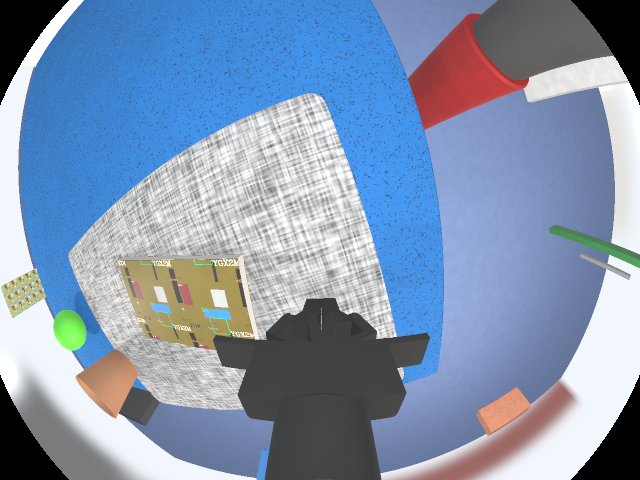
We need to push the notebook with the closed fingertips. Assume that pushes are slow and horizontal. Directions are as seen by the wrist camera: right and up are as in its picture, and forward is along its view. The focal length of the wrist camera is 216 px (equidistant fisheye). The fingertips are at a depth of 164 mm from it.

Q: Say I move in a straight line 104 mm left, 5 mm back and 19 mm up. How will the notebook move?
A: It slides, and turns counterclockwise by about 15° (seen from above).

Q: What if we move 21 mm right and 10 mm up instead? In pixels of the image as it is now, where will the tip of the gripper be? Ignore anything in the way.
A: (347, 295)
